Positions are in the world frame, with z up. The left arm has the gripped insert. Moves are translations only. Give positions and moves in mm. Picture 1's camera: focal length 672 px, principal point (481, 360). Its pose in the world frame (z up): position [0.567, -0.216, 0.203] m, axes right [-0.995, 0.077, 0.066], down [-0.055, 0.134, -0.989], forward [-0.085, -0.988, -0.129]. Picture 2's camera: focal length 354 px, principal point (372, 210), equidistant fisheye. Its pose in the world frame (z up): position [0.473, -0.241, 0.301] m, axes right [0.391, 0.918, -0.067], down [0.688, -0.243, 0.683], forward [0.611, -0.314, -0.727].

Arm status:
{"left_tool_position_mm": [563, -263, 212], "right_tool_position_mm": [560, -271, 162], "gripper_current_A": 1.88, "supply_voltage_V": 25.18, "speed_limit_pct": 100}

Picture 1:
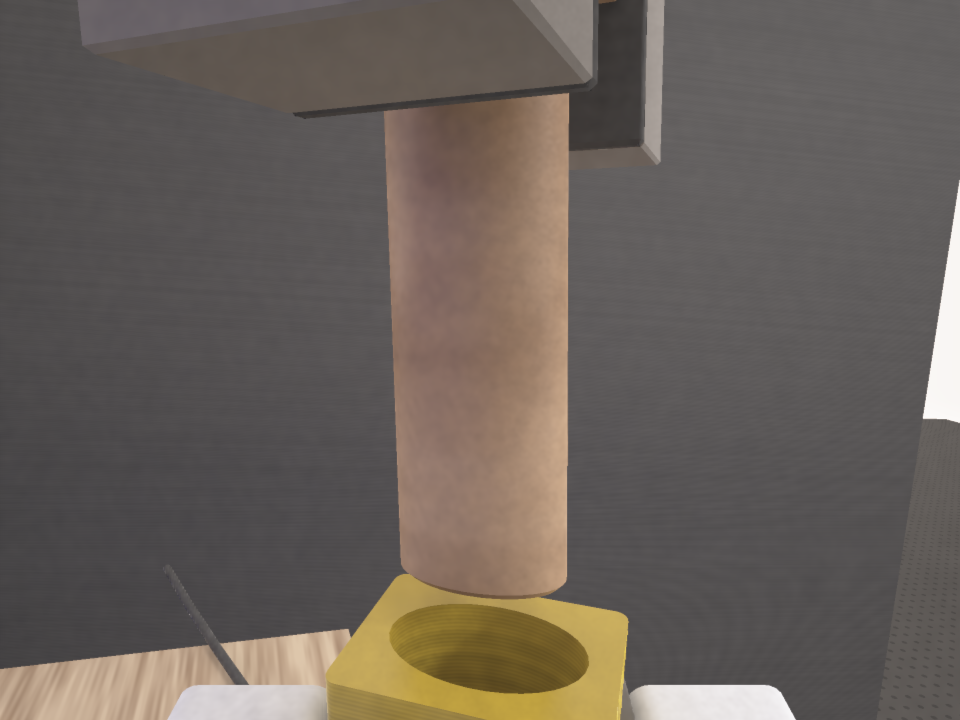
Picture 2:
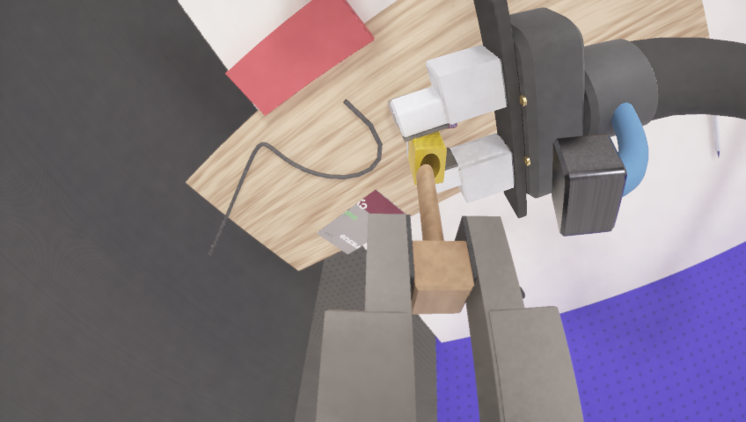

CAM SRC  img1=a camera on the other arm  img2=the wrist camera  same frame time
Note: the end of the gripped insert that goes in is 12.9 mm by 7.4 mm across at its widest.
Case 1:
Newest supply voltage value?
25.18 V
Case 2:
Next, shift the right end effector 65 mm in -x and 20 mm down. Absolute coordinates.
[495, -271, 142]
